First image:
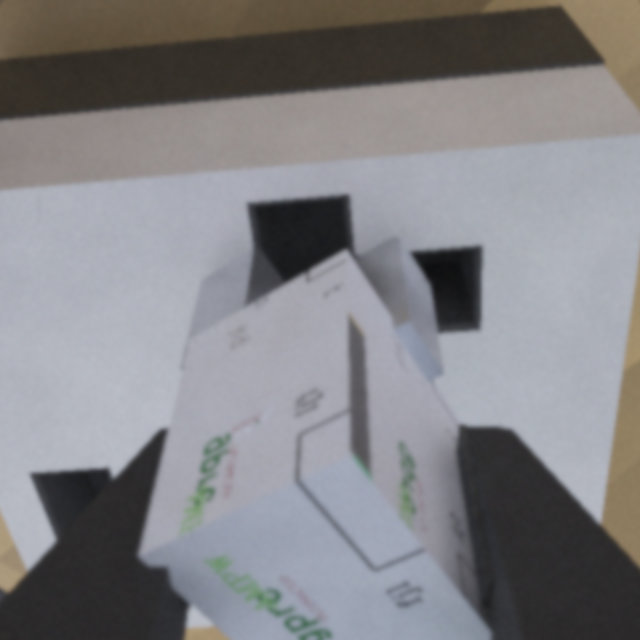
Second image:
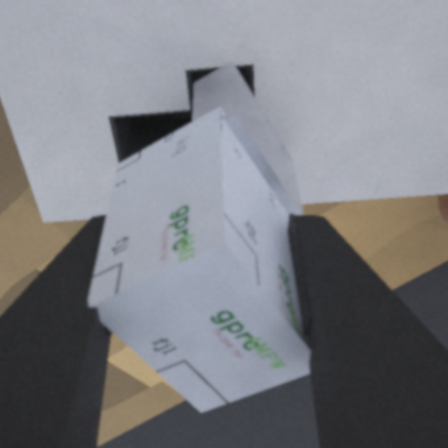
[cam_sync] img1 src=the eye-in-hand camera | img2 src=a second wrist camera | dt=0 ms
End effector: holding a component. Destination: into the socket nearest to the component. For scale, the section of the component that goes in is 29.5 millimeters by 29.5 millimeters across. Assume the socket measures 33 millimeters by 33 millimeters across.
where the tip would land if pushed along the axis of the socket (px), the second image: (210, 137)
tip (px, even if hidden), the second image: (210, 138)
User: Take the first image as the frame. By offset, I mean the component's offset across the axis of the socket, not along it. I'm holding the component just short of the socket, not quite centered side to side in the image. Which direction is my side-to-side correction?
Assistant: Rightward.
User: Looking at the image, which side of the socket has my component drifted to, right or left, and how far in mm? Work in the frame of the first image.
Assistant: Left, 6 mm
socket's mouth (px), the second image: (184, 138)
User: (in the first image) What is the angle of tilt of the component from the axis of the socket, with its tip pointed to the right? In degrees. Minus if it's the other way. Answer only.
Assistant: 0
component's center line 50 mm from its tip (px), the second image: (211, 282)
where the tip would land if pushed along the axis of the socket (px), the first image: (332, 299)
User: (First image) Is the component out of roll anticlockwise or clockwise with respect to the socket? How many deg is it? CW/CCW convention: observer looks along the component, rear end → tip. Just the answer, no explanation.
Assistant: anticlockwise, 27 degrees
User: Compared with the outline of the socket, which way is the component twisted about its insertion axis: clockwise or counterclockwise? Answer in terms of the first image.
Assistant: It's twisted counterclockwise.
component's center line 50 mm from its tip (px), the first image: (331, 518)
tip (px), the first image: (332, 301)
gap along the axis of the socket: 1 mm
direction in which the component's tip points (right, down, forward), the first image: [0.00, -0.64, 0.77]
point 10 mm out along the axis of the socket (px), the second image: (183, 160)
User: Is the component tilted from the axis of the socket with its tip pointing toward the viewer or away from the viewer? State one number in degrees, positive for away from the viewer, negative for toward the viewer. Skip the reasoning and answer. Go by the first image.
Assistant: 0
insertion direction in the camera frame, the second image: [0.00, -0.64, 0.77]
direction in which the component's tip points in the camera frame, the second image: [0.00, -0.64, 0.77]
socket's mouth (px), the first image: (371, 297)
